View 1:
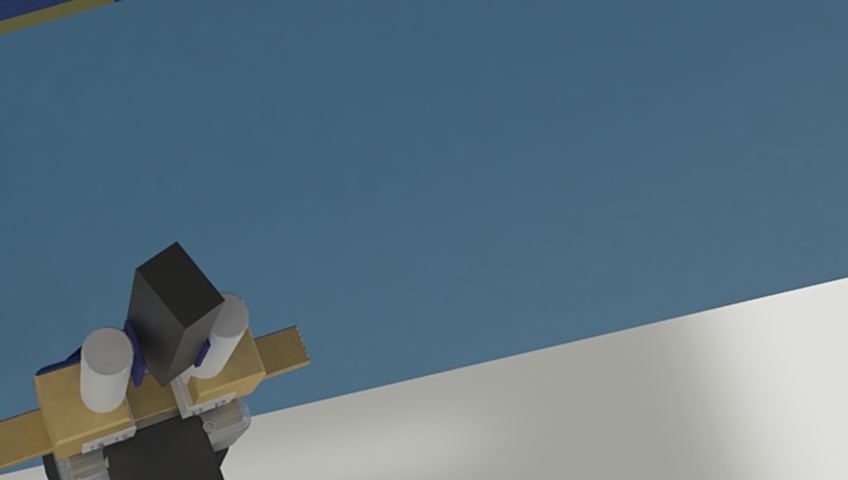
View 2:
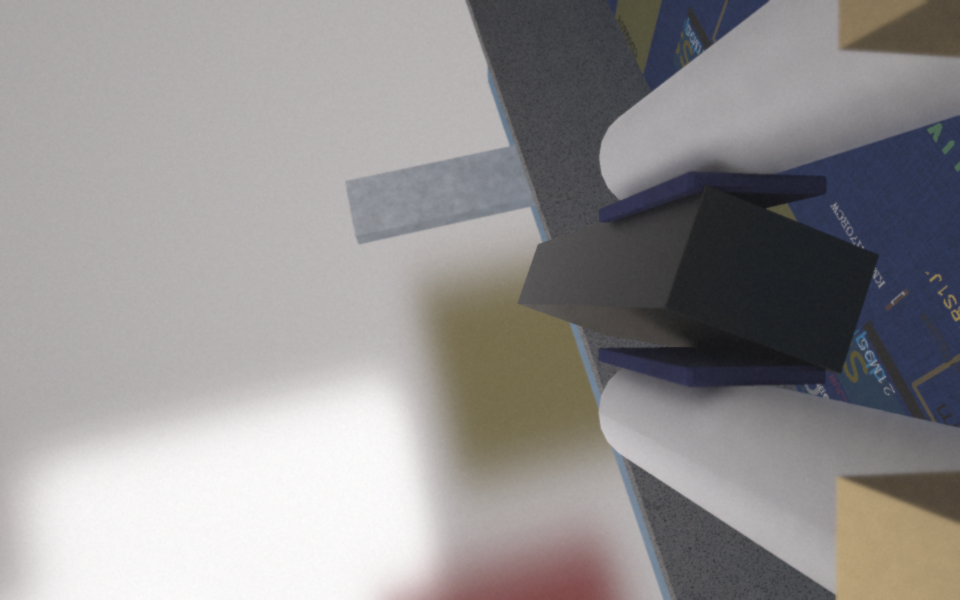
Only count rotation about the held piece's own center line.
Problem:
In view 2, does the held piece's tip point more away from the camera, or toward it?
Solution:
away
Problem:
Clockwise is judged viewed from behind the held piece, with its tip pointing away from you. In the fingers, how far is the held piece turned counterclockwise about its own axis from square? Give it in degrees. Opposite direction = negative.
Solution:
-19
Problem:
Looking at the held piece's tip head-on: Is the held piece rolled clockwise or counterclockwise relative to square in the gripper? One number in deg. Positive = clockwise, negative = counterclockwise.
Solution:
-19
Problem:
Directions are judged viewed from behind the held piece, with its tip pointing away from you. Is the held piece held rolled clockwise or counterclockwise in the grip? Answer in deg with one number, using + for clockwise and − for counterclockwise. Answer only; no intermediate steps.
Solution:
19
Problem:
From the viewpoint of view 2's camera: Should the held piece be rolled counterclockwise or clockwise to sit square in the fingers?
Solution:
counterclockwise
